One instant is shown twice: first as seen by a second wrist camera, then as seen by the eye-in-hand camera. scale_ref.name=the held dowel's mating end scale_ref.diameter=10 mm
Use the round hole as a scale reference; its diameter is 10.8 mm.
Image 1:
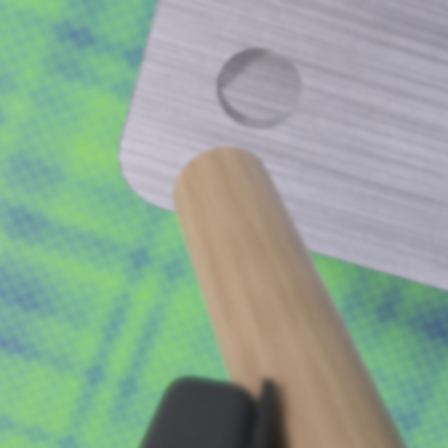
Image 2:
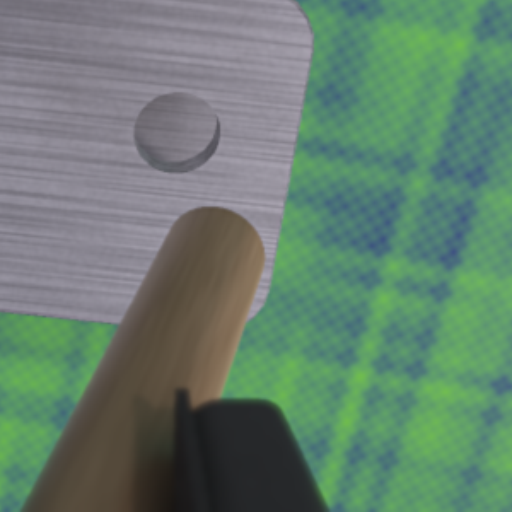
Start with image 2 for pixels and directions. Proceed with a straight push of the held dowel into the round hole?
No. Swing the held dowel's rear end 17° right and 5° away from the camera, pivoting on its leading end. Shift the held dowel 0.7 mm left. Then slide it straight in.
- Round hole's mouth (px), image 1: [259, 89]
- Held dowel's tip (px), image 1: [222, 192]
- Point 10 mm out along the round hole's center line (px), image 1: [251, 116]
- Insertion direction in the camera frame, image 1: [0.00, -0.28, 0.96]
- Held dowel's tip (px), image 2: [214, 252]
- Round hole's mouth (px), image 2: [177, 133]
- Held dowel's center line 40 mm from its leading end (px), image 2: [109, 497]
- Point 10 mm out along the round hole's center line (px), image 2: [185, 164]
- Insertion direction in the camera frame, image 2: [0.00, -0.28, 0.96]
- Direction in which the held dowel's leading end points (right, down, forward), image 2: [0.30, -0.26, 0.92]
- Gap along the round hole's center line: 32.4 mm
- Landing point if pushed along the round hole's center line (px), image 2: [182, 133]
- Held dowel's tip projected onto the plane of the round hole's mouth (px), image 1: [253, 88]
